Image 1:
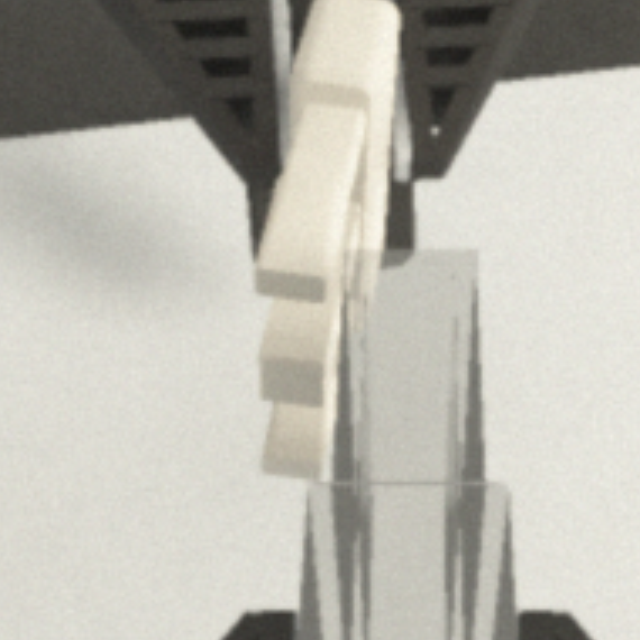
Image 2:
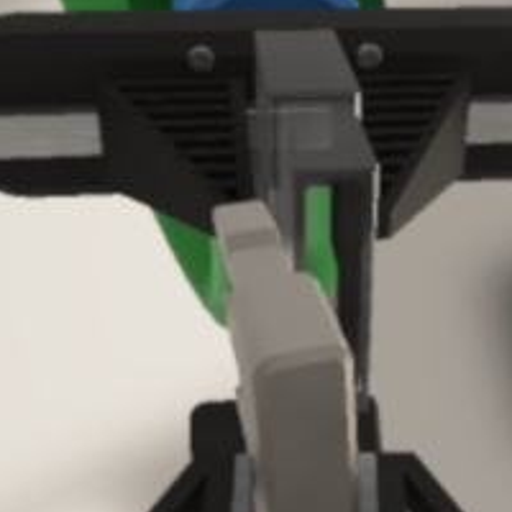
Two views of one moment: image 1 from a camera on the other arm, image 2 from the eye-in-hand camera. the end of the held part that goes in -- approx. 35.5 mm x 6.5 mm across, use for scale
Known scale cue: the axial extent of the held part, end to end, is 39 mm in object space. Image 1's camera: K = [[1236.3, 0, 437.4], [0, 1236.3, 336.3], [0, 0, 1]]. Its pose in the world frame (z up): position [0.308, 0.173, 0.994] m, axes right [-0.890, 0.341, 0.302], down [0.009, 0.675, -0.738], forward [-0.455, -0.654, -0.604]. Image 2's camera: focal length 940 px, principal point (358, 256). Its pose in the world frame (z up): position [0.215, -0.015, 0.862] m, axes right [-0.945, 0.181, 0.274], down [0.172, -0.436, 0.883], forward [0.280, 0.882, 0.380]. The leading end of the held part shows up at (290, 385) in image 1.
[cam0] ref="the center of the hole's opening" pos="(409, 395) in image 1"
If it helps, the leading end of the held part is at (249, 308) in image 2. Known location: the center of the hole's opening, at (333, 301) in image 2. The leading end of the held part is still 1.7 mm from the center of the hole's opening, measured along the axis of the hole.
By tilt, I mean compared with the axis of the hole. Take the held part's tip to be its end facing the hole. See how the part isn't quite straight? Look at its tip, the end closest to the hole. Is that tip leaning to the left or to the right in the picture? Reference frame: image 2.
Left
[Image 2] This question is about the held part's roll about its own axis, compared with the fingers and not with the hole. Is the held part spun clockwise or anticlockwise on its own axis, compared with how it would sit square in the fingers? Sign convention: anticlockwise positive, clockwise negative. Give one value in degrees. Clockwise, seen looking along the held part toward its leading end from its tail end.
4
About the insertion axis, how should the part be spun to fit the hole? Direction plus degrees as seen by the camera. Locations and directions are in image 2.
CW 4°
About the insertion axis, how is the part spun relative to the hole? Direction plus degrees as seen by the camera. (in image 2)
CCW 4°
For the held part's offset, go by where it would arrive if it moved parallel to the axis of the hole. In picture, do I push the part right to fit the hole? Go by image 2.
Yes
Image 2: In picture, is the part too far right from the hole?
No
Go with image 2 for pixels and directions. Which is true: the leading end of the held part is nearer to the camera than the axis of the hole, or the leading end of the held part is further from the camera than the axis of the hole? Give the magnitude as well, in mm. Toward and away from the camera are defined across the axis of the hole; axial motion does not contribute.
2 mm nearer
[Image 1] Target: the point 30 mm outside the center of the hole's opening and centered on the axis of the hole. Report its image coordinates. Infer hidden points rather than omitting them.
(410, 189)
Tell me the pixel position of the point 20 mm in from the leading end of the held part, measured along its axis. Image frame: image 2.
(278, 398)
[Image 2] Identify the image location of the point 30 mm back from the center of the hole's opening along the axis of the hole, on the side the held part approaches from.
(368, 443)
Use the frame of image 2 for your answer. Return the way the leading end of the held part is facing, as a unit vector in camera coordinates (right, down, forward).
[-0.27, -0.48, 0.83]
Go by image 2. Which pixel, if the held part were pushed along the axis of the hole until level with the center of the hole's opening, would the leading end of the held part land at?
(248, 301)
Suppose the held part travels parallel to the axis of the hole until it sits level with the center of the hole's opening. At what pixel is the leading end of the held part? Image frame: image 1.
(289, 398)
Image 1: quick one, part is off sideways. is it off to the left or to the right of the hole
to the left
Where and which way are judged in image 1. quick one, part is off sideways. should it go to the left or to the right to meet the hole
to the right
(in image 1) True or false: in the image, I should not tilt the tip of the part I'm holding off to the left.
True
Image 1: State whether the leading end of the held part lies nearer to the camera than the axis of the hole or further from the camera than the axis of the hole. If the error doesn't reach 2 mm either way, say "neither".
neither
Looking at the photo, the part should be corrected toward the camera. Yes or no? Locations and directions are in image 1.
Yes
